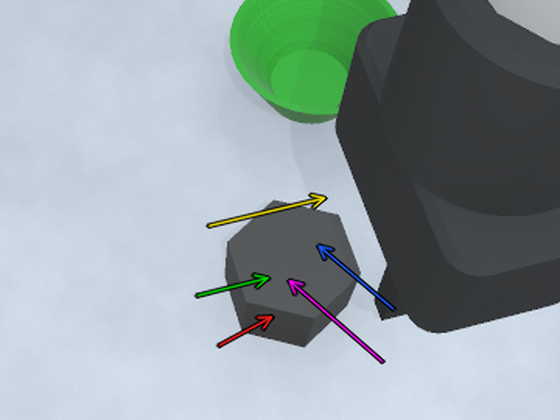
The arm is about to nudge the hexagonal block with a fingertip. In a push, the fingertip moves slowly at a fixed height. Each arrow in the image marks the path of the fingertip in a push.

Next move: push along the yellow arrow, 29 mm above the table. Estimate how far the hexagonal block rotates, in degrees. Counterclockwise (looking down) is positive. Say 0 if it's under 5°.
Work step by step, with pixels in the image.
The push goes from (208, 225) to (324, 198).
In the image, it goes mostly right.
The center of mass is at (289, 274). Projected to the push's height, it's at (291, 264).
The push's line passes above the center of mass.
Pushing right, above the center of mass, turns it clockwise.
Answer: -22
